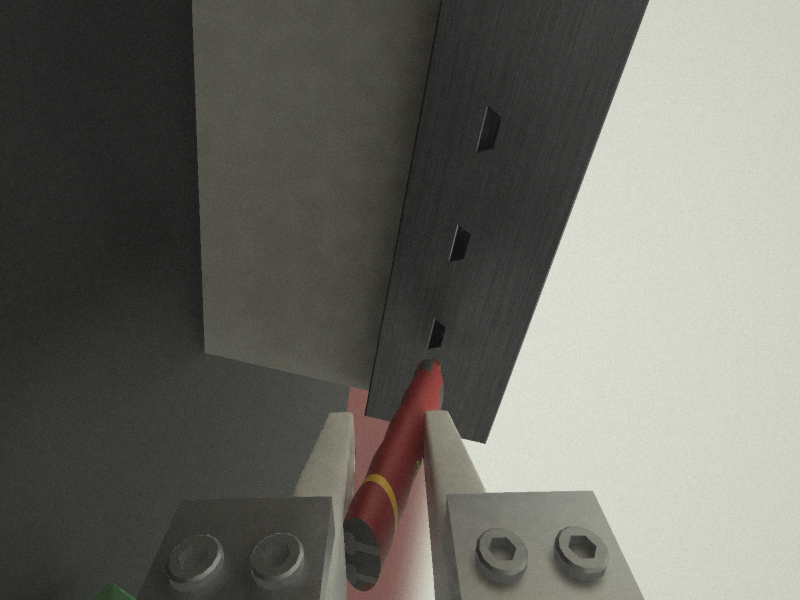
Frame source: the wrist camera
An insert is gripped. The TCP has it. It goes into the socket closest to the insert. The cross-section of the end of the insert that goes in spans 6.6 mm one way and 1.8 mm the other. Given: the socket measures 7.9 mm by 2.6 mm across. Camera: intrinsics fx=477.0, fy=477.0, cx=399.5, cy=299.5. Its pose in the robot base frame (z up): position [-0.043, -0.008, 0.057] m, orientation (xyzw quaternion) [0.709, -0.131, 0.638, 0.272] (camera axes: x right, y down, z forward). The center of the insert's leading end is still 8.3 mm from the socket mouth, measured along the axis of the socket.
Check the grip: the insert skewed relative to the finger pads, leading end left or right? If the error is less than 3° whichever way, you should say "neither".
Right

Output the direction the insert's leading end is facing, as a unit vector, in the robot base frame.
[0.98, -0.11, 0.16]

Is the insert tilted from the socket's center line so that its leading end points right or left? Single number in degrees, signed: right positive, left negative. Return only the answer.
9

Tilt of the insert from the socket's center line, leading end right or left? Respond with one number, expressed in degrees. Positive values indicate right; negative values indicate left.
9

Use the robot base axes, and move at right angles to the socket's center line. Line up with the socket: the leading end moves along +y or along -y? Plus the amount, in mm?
3.4 mm +y

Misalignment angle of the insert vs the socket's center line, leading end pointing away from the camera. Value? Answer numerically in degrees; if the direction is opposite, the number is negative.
3

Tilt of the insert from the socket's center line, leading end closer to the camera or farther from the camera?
Farther

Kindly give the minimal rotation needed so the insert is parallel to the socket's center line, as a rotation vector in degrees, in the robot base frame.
[1, 9, 2]

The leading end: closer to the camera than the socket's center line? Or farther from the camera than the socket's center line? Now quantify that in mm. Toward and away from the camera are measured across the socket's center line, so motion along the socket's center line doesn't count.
3.6 mm farther

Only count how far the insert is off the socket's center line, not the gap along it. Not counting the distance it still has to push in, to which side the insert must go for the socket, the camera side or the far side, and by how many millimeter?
To the camera side, 3.6 mm.

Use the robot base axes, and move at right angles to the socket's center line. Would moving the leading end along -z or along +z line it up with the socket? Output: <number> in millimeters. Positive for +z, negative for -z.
-1.3

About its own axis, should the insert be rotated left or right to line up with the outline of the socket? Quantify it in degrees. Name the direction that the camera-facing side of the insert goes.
10° right

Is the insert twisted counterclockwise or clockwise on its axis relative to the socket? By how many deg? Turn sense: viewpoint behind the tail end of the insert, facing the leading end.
10° counterclockwise
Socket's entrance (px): (436, 335)
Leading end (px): (436, 370)
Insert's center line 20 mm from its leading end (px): (412, 428)
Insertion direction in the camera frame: [0.14, -0.47, 0.87]
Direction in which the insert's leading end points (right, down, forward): [0.29, -0.40, 0.87]
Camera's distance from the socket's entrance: 11.1 cm
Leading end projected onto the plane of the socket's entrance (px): (439, 349)
